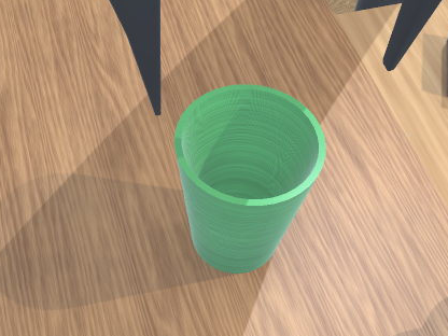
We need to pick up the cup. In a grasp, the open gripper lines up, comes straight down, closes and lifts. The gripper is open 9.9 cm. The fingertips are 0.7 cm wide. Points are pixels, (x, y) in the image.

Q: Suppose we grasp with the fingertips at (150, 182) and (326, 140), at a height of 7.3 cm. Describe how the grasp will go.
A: It's held firmly, and lifts cleanly.
